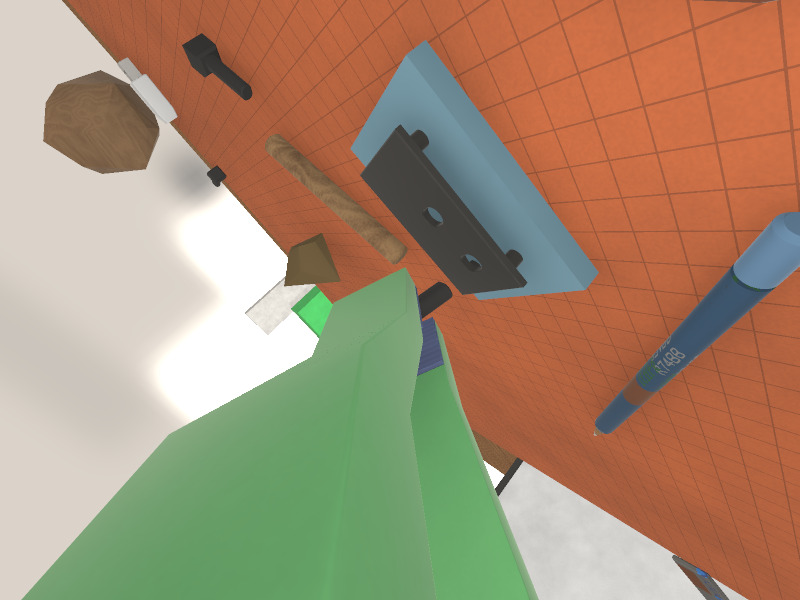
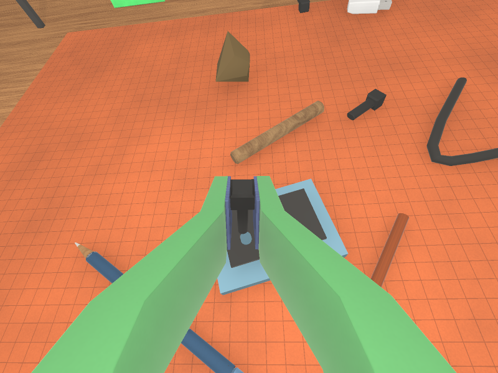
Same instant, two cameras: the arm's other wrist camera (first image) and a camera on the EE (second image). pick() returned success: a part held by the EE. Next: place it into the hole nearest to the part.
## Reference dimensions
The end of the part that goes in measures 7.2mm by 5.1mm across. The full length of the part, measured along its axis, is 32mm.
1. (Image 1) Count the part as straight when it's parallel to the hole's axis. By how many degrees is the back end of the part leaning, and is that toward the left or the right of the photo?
11°, toward the left.

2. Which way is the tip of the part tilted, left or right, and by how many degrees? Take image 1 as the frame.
Right, 11 degrees

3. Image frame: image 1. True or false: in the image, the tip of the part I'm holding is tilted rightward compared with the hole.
True

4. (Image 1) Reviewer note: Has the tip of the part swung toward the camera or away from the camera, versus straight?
The tip has swung 5° toward the camera.

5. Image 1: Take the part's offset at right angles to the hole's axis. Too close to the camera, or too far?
Too far.

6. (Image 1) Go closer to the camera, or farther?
Closer.
